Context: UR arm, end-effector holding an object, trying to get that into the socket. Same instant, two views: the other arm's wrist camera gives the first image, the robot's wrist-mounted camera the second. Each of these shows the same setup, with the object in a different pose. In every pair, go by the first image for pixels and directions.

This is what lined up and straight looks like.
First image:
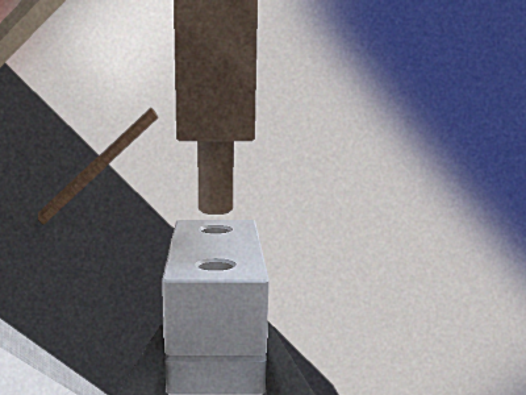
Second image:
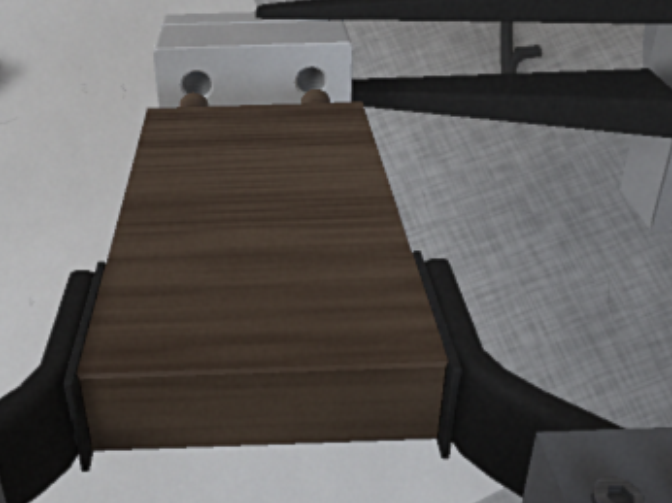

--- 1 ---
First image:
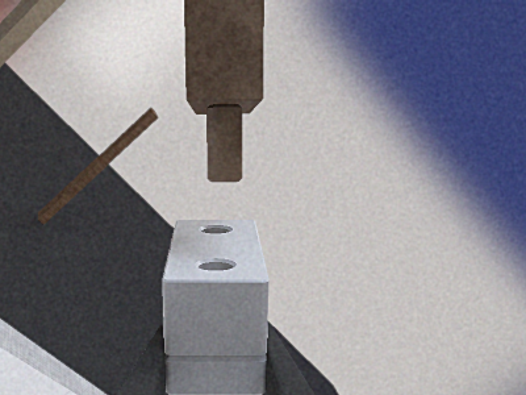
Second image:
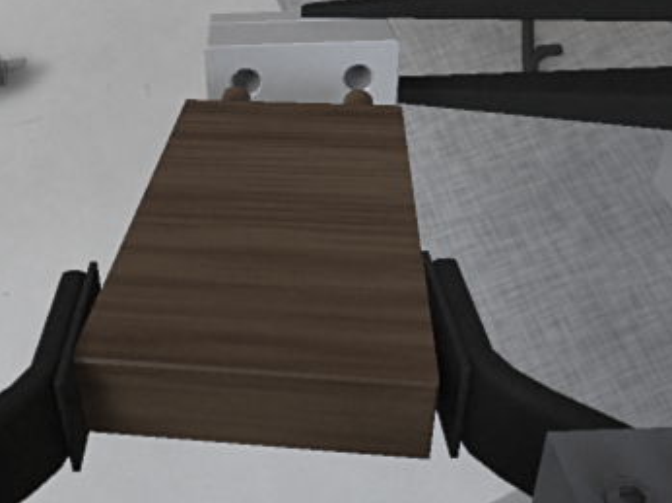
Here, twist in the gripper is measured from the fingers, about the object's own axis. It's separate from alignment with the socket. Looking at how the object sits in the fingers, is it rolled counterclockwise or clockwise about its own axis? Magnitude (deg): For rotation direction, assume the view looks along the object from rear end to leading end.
0°
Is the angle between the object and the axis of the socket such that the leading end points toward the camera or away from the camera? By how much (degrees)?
8° toward

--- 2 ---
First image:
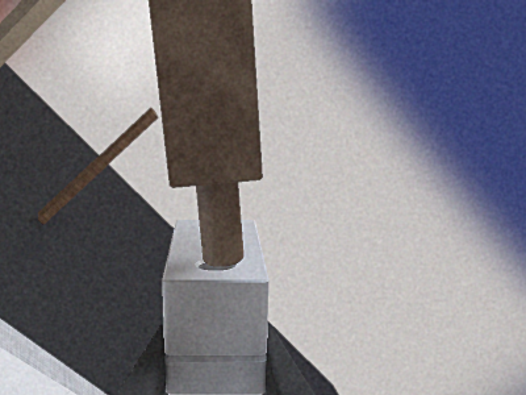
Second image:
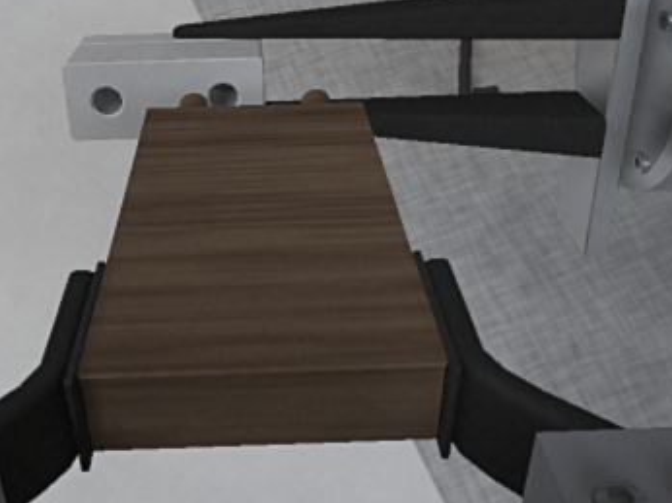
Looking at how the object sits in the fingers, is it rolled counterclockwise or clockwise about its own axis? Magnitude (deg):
0°
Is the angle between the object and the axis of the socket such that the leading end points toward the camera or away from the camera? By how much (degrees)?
0°
